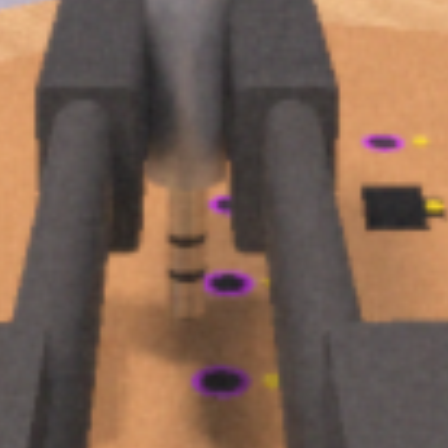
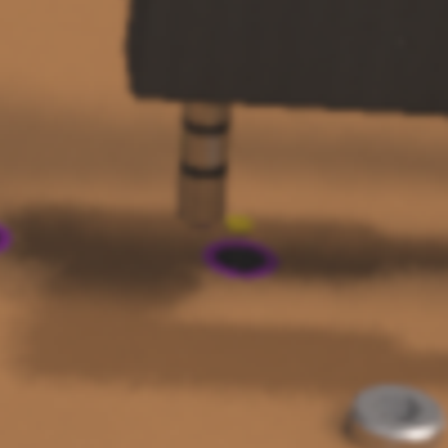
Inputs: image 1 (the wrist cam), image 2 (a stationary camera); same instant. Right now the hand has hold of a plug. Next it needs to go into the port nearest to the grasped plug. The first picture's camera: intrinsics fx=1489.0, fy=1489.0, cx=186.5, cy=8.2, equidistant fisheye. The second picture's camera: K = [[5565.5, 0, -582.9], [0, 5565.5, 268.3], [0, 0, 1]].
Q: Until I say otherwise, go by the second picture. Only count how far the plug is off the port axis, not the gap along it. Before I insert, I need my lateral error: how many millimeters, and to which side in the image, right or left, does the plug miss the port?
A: 3 mm, left
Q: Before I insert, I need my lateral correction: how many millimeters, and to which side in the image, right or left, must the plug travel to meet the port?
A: 3 mm, right
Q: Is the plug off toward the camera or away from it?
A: toward
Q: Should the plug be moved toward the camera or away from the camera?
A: away from the camera
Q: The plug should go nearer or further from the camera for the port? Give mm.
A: Further, 4 mm.
